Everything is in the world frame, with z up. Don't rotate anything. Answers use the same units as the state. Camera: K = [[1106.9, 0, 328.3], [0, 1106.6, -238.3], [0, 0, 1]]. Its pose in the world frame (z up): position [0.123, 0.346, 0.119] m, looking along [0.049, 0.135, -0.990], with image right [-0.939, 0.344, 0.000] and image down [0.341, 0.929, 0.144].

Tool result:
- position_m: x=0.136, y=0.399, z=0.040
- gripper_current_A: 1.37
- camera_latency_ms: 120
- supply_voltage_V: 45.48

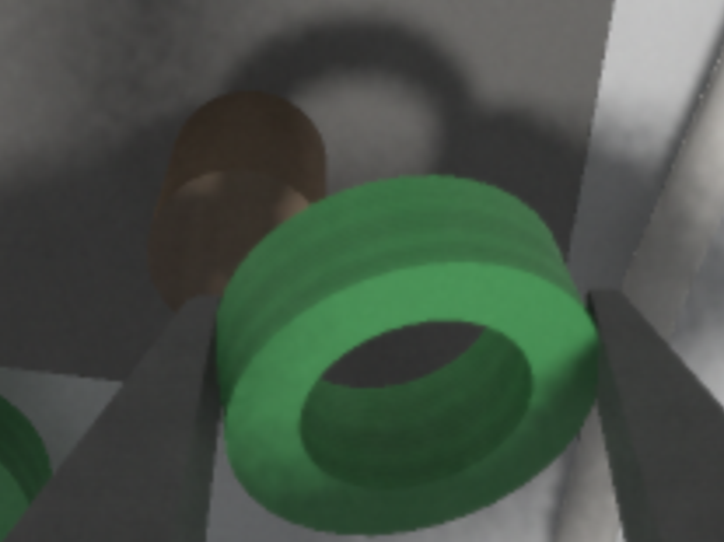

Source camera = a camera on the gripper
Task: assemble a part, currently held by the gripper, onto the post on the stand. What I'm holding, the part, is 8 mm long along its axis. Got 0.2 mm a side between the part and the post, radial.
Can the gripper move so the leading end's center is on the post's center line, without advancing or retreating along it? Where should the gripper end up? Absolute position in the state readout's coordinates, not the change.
x=0.150, y=0.399, z=0.040

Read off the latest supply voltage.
45.48 V

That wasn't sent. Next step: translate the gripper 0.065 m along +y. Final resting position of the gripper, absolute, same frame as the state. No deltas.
x=0.136, y=0.464, z=0.040
